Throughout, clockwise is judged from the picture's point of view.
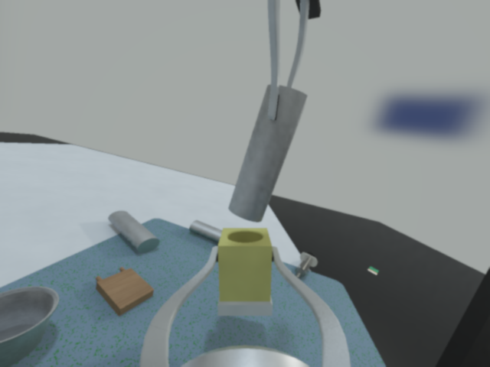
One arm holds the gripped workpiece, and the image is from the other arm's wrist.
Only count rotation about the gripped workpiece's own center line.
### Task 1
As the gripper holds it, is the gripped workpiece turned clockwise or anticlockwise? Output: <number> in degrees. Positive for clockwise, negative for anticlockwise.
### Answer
-9
